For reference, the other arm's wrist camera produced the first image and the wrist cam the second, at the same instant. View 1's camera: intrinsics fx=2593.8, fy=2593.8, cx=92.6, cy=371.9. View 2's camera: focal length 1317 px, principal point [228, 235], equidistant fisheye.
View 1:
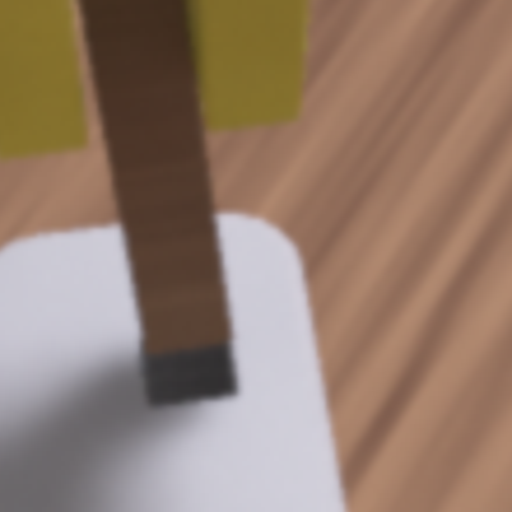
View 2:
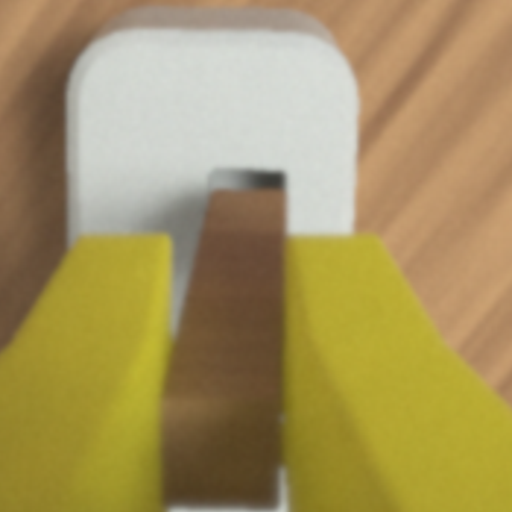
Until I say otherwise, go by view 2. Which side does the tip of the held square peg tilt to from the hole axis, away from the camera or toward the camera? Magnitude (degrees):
0 deg
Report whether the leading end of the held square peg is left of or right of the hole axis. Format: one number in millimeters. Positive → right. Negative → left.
0.1
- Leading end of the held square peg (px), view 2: [248, 227]
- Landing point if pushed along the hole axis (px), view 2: [247, 208]
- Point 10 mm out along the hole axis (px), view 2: [248, 229]
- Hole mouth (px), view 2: [247, 207]
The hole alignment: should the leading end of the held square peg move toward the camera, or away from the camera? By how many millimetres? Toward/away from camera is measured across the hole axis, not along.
Toward, 0.1 mm
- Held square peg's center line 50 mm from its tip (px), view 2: [227, 392]
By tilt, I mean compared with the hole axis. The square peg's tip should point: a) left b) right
a
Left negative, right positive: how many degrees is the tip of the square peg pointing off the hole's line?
3°
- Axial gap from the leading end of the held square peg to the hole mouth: 8.5 mm
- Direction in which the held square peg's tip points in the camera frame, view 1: [0.13, 0.61, 0.78]
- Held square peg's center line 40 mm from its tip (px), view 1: [137, 32]
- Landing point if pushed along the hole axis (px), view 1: [189, 365]
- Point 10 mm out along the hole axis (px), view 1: [182, 303]
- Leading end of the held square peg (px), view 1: [184, 313]
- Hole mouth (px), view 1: [188, 364]
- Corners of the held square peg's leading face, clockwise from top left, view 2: [210, 188], [288, 189], [287, 264], [210, 263]
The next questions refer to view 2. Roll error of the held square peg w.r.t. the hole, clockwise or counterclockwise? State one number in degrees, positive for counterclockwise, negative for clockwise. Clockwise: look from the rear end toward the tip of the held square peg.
1
